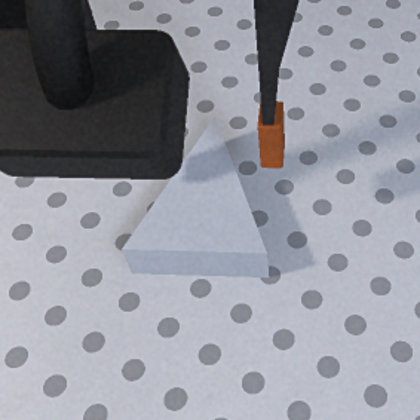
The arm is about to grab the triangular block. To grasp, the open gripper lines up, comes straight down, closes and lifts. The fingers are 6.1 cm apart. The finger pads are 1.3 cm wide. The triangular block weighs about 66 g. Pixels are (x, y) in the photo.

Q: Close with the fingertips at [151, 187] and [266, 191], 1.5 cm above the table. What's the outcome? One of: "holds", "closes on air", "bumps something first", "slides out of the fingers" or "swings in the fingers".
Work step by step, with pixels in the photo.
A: Way in: clear.
The fingers overlap it by 0.9 cm from their tips.
Width at the pads: 3.9 cm
Once gripped, the pads press on it about 20° from head-on.
Weight: about 66 g
Center of mass: [204, 214], 1.4 cm horizontally from the middle of where it's gripped
The pads can hold that.
Answer: holds
